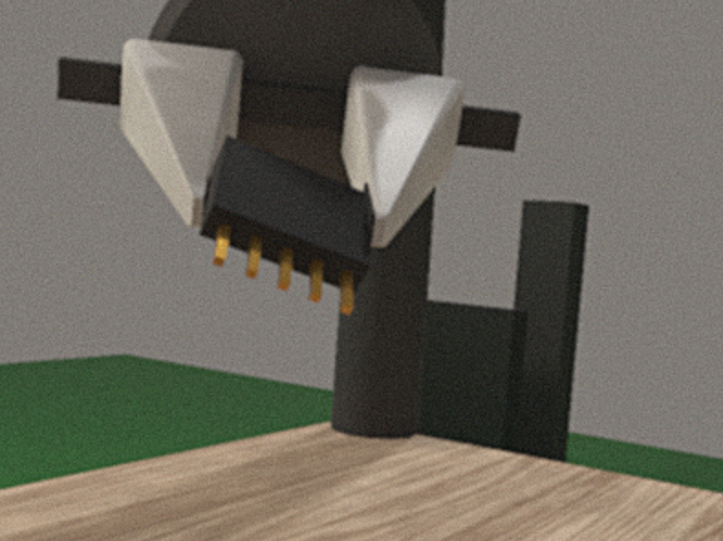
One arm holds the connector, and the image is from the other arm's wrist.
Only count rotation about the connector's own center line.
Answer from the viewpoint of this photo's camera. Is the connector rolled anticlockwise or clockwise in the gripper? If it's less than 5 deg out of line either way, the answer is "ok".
clockwise

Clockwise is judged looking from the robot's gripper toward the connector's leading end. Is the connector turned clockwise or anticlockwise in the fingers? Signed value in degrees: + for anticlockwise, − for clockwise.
+18

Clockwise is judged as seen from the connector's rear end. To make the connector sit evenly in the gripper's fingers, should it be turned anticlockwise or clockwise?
clockwise

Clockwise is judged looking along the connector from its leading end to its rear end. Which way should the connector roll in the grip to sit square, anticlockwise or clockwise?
anticlockwise
